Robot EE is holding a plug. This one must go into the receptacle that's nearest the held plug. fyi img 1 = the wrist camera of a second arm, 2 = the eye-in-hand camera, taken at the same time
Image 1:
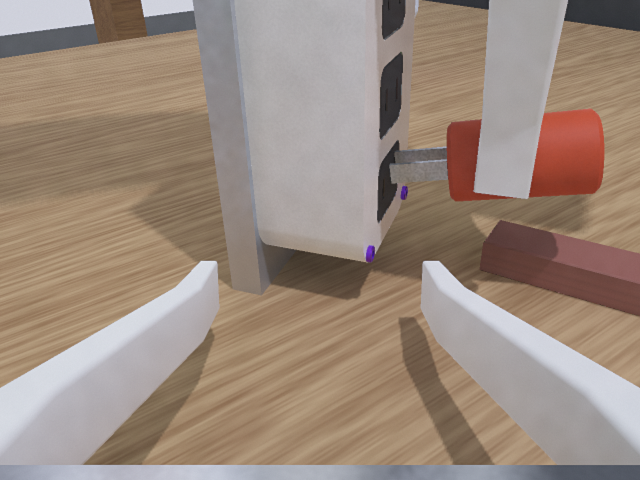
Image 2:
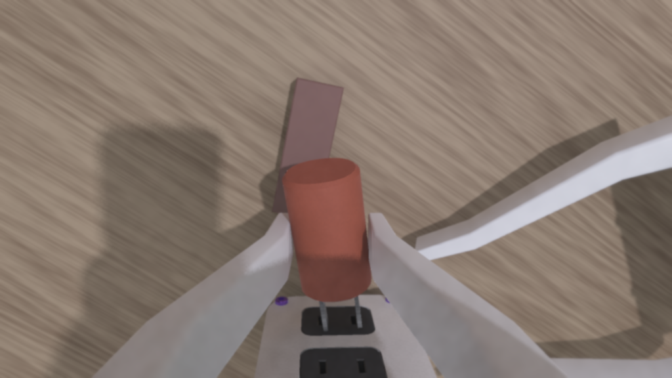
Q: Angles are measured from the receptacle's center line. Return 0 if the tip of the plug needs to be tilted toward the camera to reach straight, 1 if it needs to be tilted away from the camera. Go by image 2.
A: 0
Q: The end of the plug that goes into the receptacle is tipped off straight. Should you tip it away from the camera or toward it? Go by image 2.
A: toward
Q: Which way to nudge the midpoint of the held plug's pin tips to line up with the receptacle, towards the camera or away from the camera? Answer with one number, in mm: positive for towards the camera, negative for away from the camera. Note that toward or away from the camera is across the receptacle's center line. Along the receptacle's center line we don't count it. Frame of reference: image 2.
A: -6.1
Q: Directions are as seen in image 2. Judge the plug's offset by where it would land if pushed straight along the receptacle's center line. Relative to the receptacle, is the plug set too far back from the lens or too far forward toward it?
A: Too far forward toward the lens, 6.1 mm.
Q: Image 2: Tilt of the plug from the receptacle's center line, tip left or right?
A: right
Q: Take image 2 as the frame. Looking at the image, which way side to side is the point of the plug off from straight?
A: Right
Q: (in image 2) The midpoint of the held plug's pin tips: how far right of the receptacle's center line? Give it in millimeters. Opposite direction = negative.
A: 2.1
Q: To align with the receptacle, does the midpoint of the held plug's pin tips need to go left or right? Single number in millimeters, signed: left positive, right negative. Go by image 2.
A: 2.1
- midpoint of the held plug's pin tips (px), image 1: (392, 166)
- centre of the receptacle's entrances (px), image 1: (388, 180)
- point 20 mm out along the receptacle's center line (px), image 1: (447, 188)
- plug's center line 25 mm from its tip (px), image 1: (469, 160)
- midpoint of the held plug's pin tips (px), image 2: (342, 324)
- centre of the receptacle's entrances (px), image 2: (337, 319)
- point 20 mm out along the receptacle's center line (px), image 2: (337, 272)
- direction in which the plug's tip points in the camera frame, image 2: [0.13, 0.91, 0.40]
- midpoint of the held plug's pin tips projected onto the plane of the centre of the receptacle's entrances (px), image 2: (342, 328)
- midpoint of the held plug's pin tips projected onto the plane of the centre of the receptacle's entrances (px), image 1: (387, 166)
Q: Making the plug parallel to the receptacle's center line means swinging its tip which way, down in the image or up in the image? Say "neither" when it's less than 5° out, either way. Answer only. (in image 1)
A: up
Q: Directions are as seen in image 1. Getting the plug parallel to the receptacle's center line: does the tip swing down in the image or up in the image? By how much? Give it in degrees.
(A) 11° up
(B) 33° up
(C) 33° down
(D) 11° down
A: A
